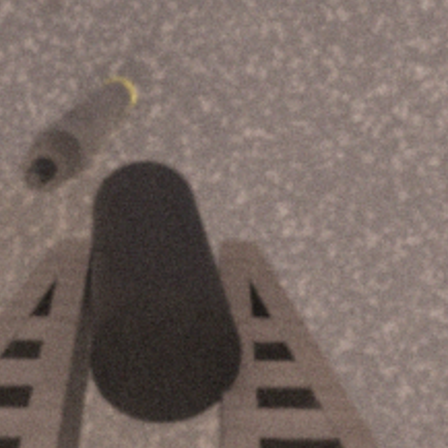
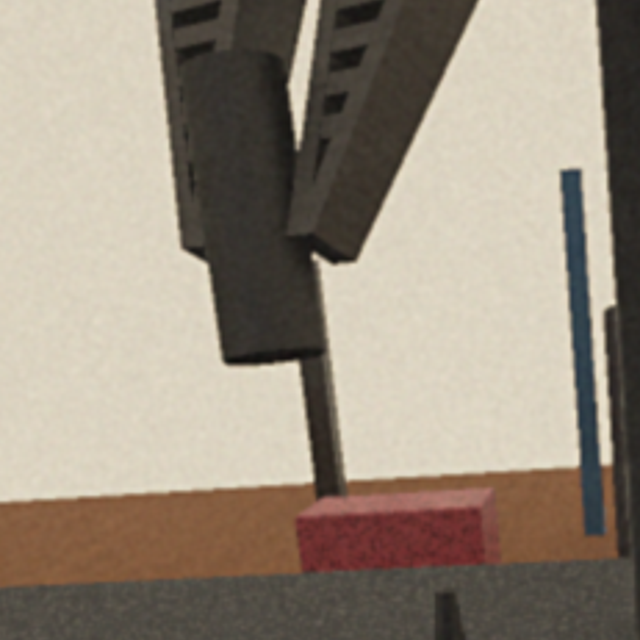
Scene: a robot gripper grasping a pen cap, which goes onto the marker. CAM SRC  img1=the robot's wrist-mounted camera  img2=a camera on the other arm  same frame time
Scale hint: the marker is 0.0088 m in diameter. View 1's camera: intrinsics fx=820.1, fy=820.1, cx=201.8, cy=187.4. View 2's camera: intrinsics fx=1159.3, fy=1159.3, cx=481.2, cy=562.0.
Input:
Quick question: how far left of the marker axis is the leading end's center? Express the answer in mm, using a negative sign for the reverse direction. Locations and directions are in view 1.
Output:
-20.0
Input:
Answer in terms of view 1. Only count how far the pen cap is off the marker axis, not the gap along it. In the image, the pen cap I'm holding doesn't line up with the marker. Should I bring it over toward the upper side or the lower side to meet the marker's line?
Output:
lower
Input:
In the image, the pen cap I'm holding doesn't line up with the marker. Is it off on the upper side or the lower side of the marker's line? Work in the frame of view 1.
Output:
upper
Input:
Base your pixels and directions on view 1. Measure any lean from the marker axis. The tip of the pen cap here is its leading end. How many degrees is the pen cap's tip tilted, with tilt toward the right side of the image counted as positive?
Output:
-7°
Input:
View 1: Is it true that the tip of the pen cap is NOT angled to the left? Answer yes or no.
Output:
no
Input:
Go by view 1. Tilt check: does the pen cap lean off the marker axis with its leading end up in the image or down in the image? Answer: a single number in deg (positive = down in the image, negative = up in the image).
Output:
-7
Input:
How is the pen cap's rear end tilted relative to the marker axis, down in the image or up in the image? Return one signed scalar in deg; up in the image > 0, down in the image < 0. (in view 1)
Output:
-7
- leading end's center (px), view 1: (144, 209)
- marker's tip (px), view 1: (32, 180)
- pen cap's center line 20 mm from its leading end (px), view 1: (155, 280)
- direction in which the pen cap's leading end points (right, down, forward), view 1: [-0.12, -0.33, 0.93]
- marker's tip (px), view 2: (445, 590)
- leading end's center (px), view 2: (274, 359)
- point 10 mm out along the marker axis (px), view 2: (437, 510)
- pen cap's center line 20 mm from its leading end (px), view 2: (251, 194)
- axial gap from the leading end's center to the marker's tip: 29.2 mm
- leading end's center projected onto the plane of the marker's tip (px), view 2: (304, 586)
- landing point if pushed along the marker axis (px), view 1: (157, 165)
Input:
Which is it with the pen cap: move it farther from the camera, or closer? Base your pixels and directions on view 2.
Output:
Move it closer to the camera, 10.2 mm.
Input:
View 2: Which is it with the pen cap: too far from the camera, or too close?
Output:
Too far from the camera, 10.2 mm.
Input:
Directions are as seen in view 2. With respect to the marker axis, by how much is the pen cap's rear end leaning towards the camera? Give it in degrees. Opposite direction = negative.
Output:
-10
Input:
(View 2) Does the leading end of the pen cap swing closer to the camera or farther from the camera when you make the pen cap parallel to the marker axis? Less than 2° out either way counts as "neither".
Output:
farther
